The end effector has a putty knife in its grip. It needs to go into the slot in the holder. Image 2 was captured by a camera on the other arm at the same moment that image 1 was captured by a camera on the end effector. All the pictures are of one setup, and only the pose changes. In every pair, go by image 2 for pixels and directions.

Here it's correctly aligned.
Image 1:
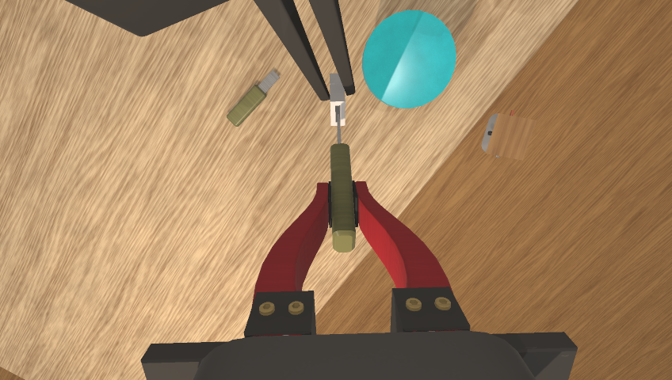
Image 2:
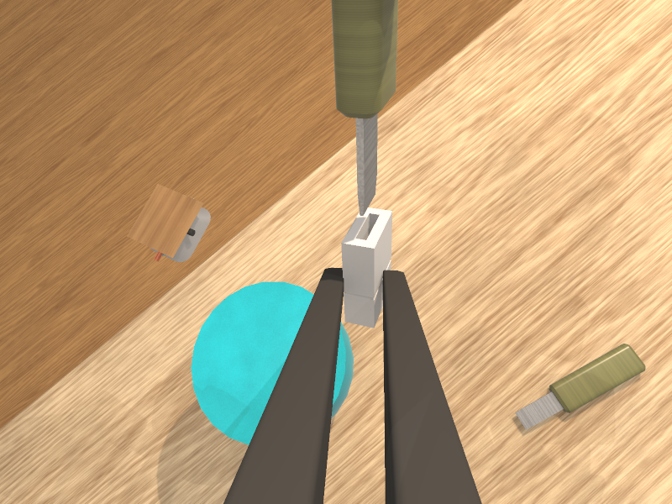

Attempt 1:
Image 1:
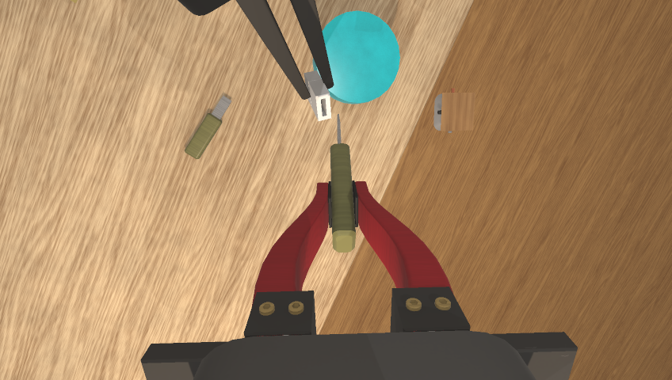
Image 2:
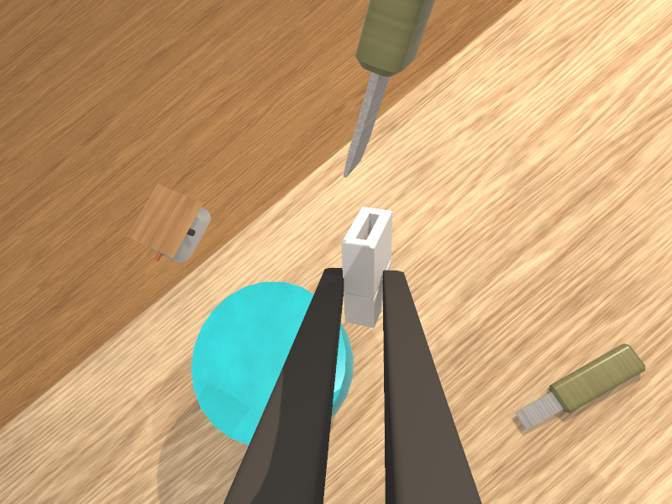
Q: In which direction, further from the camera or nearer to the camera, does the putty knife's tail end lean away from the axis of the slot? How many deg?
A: 2° nearer
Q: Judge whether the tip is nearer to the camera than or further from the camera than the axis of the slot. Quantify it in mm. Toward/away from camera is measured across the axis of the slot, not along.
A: 1.0 mm further
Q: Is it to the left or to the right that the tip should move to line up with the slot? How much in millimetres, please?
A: 4.6 mm right
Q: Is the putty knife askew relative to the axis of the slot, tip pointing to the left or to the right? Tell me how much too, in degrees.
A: 17° left
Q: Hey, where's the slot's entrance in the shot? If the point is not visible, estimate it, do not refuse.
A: (367, 226)
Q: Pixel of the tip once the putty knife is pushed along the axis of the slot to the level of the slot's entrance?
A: (353, 224)
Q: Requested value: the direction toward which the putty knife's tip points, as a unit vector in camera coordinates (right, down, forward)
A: [-0.24, 0.75, 0.61]

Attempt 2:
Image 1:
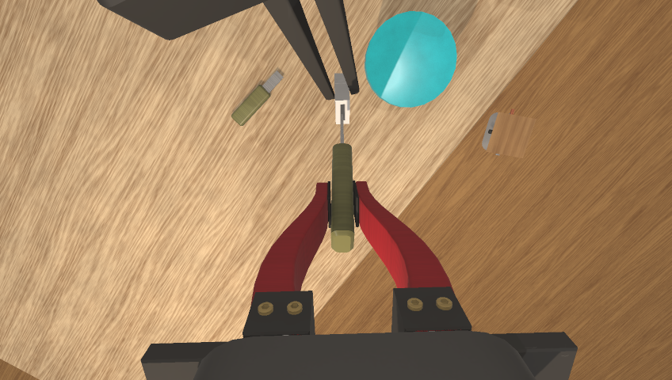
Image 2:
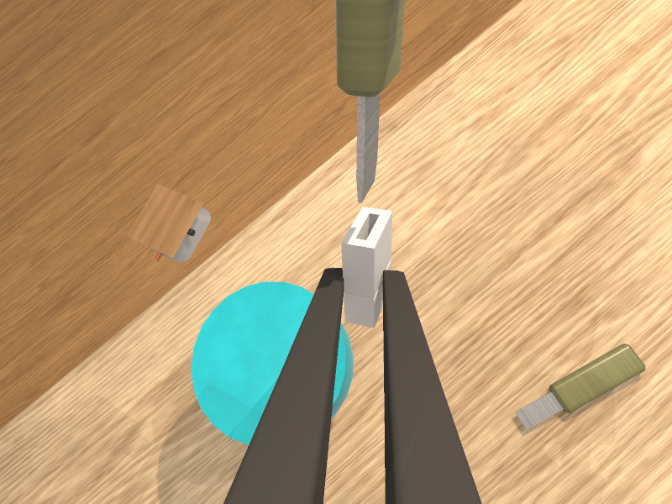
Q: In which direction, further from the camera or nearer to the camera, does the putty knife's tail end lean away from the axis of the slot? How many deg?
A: 1° nearer
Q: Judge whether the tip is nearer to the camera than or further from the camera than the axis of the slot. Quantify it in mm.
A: 5.2 mm nearer
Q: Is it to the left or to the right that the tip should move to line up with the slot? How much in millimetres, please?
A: 0.4 mm right
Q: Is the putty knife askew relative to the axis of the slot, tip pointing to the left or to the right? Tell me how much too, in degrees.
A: 2° left
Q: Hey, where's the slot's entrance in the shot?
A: (367, 226)
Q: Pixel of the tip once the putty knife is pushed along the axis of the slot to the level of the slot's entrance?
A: (366, 235)
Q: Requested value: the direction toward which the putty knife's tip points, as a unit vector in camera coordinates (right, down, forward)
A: [0.01, 0.80, 0.60]

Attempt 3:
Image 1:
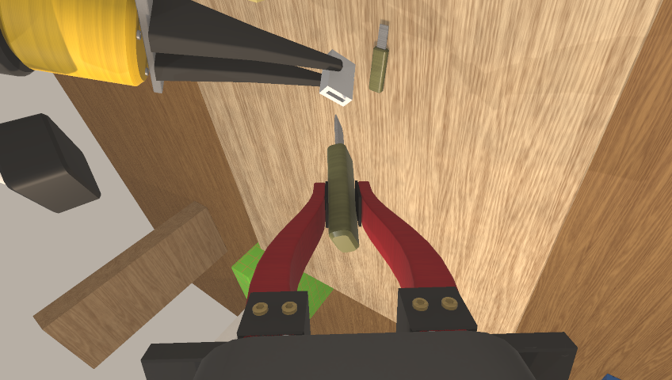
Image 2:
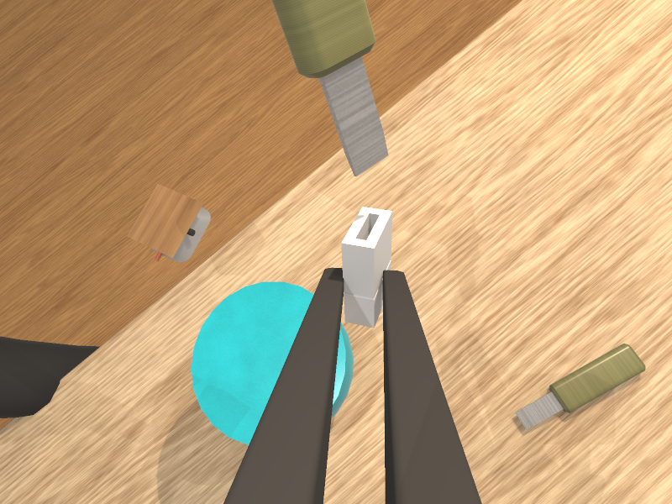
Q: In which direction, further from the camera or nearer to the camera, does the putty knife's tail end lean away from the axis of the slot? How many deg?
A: 1° further
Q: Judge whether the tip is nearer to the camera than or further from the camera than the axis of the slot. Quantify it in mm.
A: 4.5 mm further
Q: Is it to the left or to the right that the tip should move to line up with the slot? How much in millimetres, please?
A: 1.3 mm left
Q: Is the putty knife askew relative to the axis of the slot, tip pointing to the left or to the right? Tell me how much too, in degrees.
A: 16° right
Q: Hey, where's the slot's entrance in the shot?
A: (367, 226)
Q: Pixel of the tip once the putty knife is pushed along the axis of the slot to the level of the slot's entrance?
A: (371, 218)
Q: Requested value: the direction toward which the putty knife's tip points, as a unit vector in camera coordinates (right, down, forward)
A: [0.32, 0.78, 0.53]

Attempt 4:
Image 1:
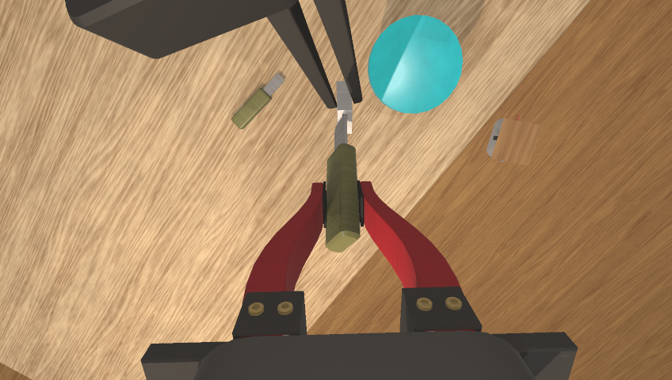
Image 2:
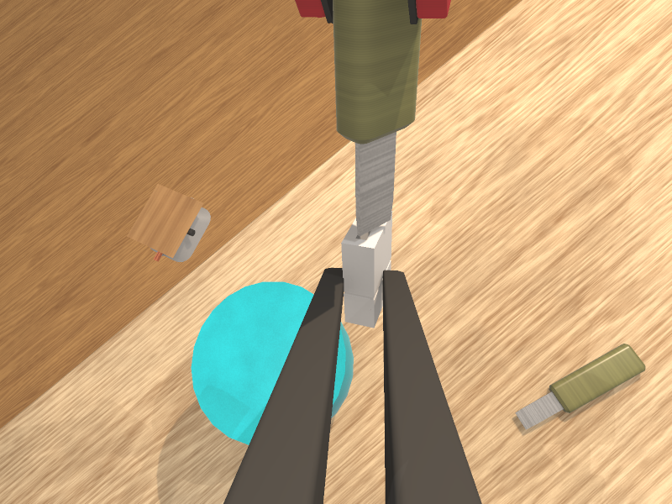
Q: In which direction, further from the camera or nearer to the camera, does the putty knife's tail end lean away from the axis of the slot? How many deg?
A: 0°
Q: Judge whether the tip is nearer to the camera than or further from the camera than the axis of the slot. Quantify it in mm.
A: 4.6 mm nearer
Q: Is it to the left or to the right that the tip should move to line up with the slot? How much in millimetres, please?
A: 2.1 mm left
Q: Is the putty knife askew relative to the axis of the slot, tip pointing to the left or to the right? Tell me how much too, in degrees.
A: 1° left
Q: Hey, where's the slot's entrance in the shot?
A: (367, 226)
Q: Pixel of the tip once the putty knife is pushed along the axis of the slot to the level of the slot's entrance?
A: (374, 234)
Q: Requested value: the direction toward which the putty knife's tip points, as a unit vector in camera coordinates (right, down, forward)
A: [0.03, 0.80, 0.59]
